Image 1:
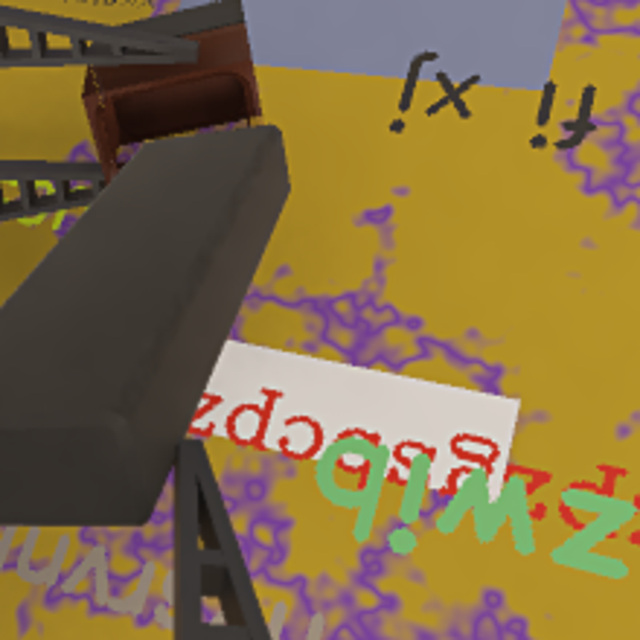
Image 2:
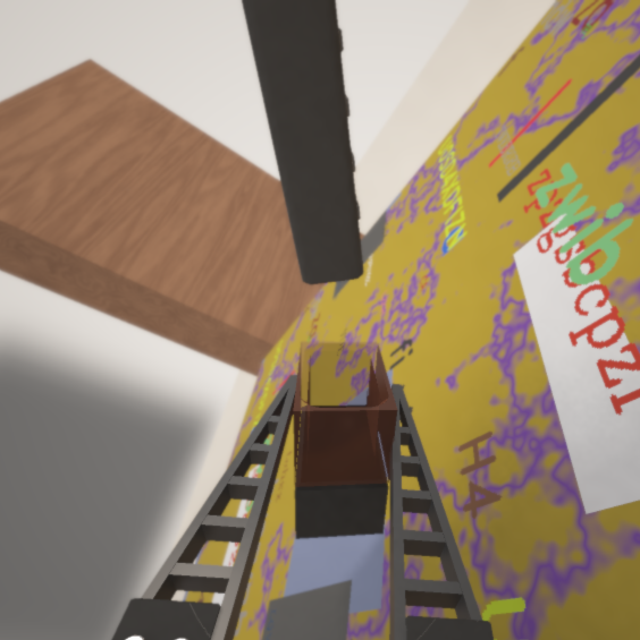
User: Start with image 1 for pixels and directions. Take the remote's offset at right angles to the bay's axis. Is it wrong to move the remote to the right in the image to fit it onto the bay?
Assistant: Yes

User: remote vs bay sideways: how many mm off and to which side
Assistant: 8.8 mm, right

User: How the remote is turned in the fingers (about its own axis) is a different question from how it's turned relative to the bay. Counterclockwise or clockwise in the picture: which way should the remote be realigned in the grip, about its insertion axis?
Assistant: clockwise

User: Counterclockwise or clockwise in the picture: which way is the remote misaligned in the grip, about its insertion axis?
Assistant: counterclockwise

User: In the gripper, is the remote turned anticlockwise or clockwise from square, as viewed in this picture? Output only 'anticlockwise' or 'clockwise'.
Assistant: anticlockwise

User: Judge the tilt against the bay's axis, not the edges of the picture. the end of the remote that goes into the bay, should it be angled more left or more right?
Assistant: left

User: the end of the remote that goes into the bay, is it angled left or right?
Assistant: right

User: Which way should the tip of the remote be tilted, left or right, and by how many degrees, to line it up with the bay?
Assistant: Left, 14 degrees

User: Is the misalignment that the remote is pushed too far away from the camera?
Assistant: No

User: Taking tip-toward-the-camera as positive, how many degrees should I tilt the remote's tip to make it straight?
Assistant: 8 degrees

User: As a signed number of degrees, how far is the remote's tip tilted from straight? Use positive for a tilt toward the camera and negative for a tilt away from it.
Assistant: -8°
